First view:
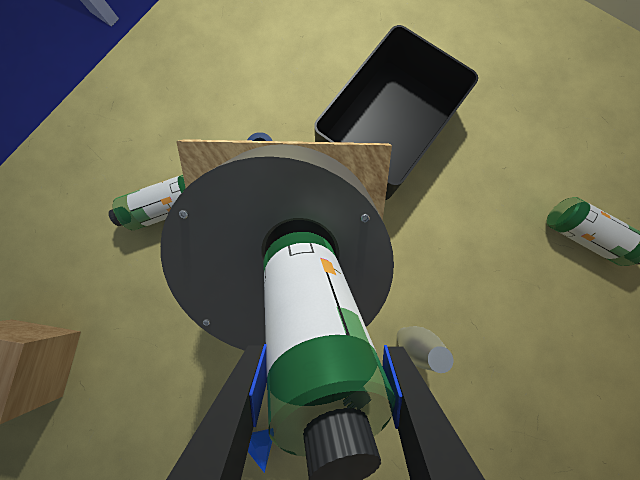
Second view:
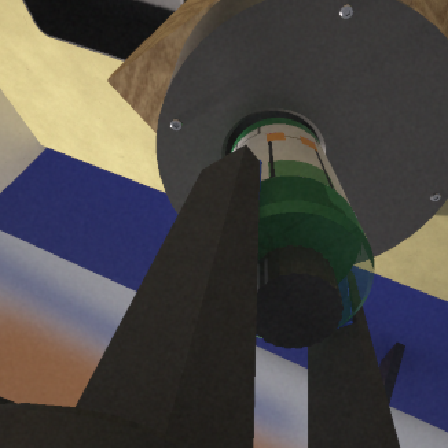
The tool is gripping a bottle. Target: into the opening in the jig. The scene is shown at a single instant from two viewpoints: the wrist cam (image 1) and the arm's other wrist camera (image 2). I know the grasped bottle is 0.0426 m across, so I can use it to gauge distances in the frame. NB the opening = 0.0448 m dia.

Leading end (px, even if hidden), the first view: (299, 260)
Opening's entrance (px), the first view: (300, 254)
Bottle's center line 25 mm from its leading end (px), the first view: (305, 287)
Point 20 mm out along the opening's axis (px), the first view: (297, 271)
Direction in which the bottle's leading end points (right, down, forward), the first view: [-0.19, -0.51, 0.84]
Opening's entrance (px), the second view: (274, 157)
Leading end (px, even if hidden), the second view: (277, 163)
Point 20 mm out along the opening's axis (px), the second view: (277, 181)
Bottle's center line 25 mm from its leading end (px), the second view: (279, 183)
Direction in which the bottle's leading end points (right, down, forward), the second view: [-0.06, -0.43, 0.90]
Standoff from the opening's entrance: 6 mm
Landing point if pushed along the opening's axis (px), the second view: (276, 156)
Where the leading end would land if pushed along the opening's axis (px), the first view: (300, 255)
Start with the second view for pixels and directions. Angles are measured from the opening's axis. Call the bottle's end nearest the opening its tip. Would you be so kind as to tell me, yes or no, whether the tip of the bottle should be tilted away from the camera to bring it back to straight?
No
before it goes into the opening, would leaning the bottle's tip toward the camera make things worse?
no
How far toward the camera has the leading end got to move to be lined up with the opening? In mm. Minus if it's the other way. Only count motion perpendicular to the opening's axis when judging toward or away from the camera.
0
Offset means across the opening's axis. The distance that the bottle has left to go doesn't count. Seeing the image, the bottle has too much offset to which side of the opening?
The right
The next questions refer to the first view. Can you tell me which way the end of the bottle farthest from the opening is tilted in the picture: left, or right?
Right
